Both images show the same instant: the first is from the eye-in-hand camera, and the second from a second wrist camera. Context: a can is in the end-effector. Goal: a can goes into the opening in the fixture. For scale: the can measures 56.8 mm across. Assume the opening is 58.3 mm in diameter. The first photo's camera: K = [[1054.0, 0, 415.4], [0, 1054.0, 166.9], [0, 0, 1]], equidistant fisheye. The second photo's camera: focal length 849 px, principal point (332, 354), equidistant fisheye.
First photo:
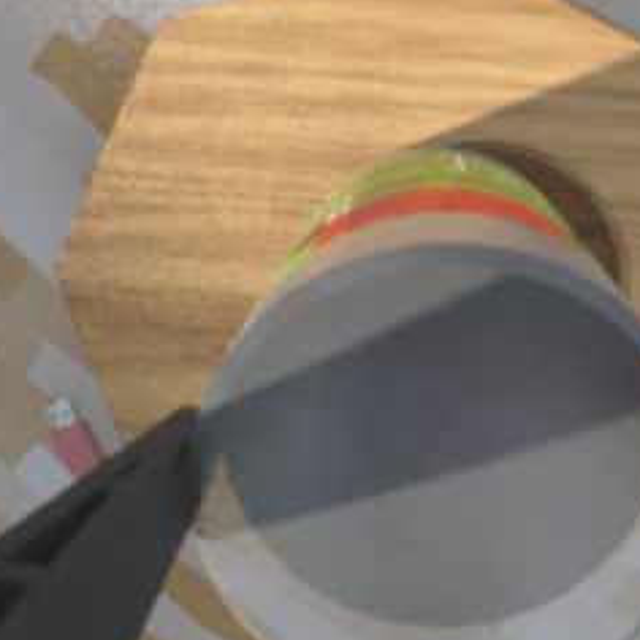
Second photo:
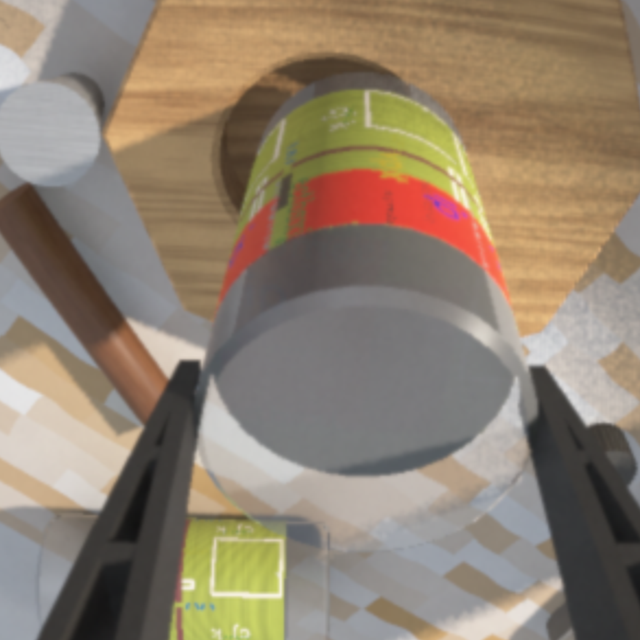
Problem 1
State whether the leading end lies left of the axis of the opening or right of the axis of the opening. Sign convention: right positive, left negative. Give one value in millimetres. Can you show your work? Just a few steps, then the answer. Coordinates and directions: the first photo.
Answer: Leading end at (436, 282), opening at (483, 288)
Gap along the axis ≈ 1.4 mm
Pushed straight in, it lands at (436, 280)
Its miss has a component of 47.2 px left
Scale that way ≈ 4.81 px/mm
Offset = 47.2 / 4.81 = 9.8 mm
Answer: -9.8
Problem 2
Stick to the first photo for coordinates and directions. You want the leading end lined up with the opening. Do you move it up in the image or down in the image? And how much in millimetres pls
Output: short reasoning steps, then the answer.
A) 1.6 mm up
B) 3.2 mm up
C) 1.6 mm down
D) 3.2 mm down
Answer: Leading end at (436, 282), opening at (483, 288)
Gap along the axis ≈ 1.4 mm
Pushed straight in, it lands at (436, 280)
Its miss has a component of 7.6 px up in the image
Scale that way ≈ 4.65 px/mm
Offset = 7.6 / 4.65 = 1.6 mm
Answer: C
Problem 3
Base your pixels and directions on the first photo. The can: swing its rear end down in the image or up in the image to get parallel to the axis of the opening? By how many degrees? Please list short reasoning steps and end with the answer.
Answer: Leading end at (436, 282)
50 mm back along its center line: (439, 349)
If it were straight, that would be at (428, 358)
The difference has a component of 8.2 px up in the image
At about 5.89 px/mm, that's 8.2 / 5.89 = 1.4 mm
Its rear end leans asin(1.4 / 50) = 2° that way, so its leading end points down in the image
Answer: 2 degrees down
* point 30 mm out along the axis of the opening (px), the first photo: (486, 330)
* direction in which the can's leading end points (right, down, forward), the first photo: [0.01, -0.11, 0.99]
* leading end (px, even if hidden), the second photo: (361, 170)
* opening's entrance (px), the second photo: (325, 162)
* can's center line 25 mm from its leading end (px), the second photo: (362, 210)
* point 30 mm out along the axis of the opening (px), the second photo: (326, 207)
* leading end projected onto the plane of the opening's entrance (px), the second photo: (361, 168)
